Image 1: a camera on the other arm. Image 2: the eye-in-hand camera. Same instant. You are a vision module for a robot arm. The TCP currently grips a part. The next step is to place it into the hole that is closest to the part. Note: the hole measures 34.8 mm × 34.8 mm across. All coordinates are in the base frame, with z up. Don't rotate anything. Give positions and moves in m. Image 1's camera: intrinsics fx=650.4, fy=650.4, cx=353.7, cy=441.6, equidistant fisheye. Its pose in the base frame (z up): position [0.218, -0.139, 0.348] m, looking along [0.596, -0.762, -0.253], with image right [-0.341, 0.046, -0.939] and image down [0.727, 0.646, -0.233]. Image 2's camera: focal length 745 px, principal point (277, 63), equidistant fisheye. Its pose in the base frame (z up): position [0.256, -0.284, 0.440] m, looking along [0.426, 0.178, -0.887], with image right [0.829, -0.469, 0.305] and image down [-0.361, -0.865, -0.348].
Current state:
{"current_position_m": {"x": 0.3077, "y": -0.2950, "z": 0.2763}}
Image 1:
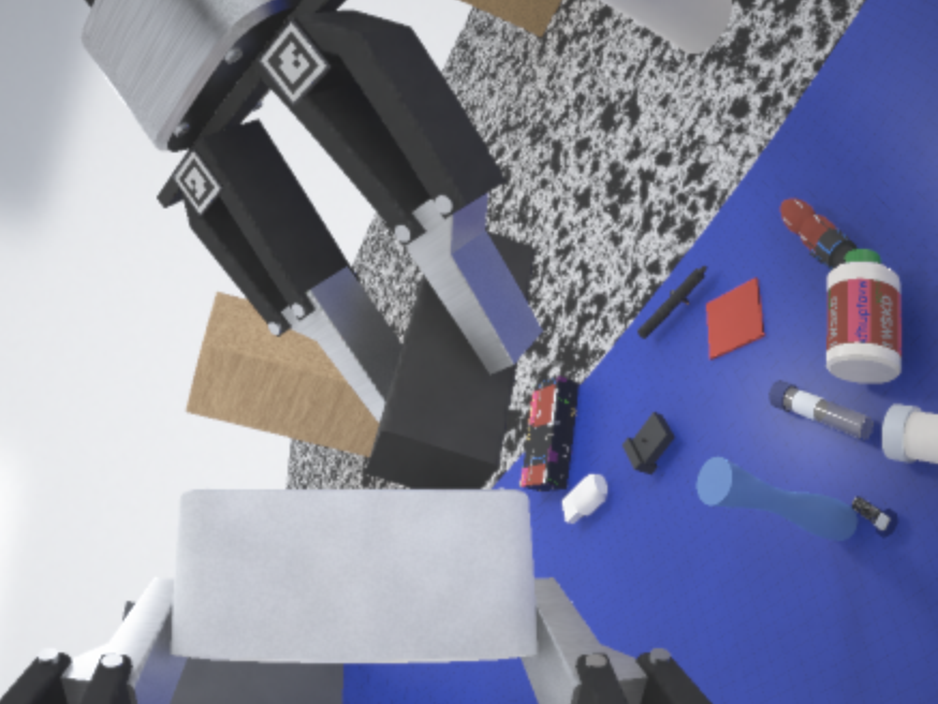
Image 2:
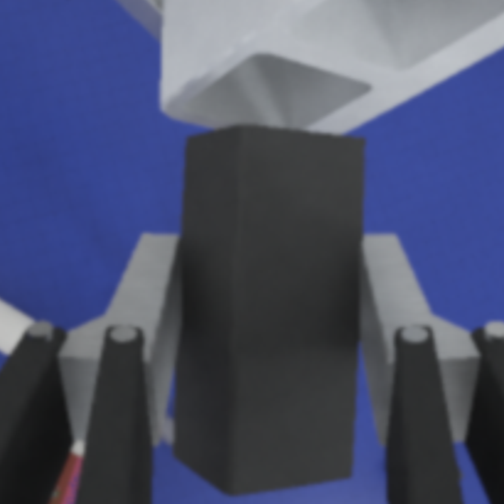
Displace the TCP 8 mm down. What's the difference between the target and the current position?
{"x": 0.0000, "y": 0.0000, "z": -0.0080}
